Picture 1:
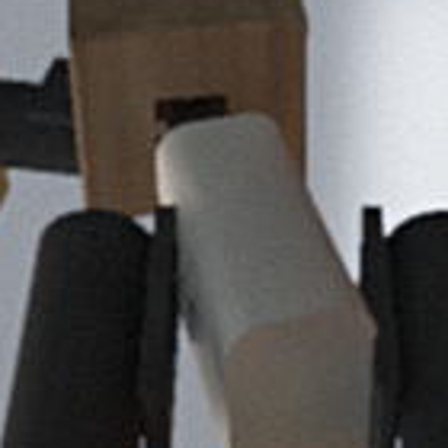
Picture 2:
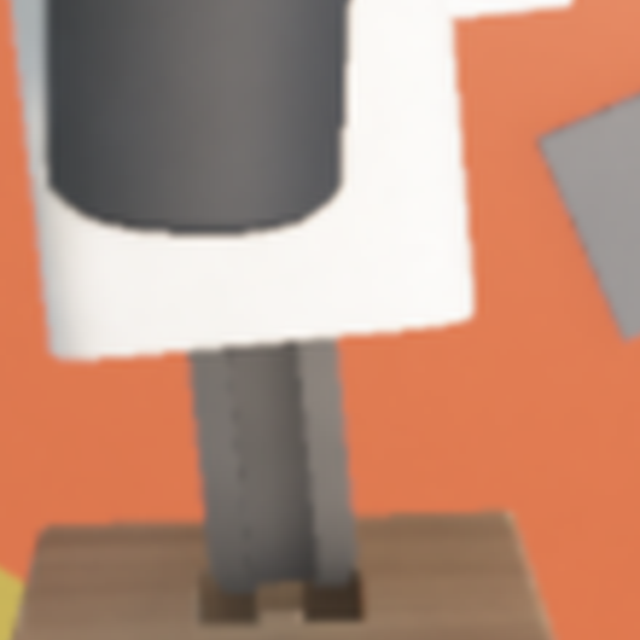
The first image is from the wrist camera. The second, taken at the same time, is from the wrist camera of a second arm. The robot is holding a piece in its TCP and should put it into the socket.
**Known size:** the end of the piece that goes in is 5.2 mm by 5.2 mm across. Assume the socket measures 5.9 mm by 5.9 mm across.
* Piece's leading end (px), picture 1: (196, 133)
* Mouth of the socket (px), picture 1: (193, 126)
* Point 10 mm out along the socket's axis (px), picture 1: (203, 208)
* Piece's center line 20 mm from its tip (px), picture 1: (258, 294)
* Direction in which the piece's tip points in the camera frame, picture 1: [-0.23, -0.44, 0.87]
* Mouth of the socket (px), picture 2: (278, 594)
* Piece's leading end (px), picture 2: (285, 577)
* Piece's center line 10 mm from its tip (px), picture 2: (258, 299)
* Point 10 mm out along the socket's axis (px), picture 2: (269, 322)
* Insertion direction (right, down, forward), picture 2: [0.04, 0.94, 0.33]
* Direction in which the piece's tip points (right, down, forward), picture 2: [0.10, 0.97, 0.20]
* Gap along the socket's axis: 1 mm
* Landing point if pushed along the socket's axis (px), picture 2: (286, 592)
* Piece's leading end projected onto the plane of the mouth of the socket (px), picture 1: (195, 129)

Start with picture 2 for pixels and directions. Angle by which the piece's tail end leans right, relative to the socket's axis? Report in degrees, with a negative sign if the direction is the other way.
-3.7

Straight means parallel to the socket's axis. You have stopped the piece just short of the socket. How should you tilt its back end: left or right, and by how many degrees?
Right, 3.7°

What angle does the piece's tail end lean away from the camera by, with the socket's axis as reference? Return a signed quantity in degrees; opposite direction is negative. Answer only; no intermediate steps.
7.8
